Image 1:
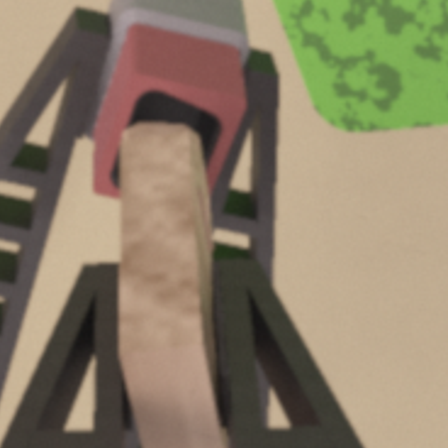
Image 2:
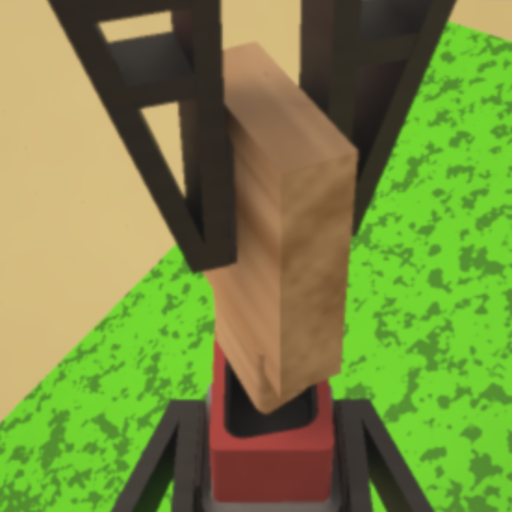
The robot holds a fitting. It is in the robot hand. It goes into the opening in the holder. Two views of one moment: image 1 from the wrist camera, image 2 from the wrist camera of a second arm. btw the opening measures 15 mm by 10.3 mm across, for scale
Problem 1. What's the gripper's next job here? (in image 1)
Roll the fitting 25.4° clockwise, as seen from its back end. Then slide it straight in.
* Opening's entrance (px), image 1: x=167, y=147
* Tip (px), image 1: x=166, y=152
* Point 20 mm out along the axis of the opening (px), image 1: x=172, y=260
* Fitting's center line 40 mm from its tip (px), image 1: x=177, y=412
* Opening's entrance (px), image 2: x=270, y=384
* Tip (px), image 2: x=268, y=376
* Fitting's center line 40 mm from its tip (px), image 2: x=267, y=116
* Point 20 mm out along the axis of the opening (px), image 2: x=270, y=271
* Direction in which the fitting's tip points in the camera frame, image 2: [0.01, 0.75, 0.66]
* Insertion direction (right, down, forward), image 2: [0.01, 0.75, 0.66]
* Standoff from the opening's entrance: 1.3 mm
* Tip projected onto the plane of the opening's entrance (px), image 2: x=268, y=383
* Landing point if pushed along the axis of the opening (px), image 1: x=165, y=146
